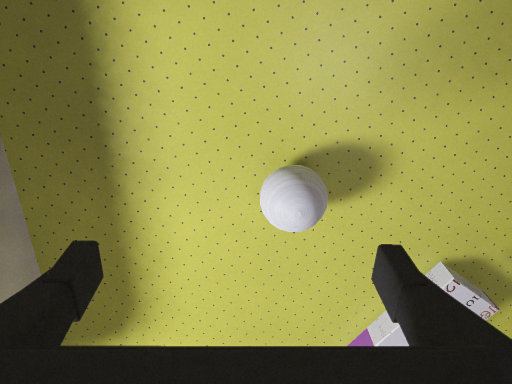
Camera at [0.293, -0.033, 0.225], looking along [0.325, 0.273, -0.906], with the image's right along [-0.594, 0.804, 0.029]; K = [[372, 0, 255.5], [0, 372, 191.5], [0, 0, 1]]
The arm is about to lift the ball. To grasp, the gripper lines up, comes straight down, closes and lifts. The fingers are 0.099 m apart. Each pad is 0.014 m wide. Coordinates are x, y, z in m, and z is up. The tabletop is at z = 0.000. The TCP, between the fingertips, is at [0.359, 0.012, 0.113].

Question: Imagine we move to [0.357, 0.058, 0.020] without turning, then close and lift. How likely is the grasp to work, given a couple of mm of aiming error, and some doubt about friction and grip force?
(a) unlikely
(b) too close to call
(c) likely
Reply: c
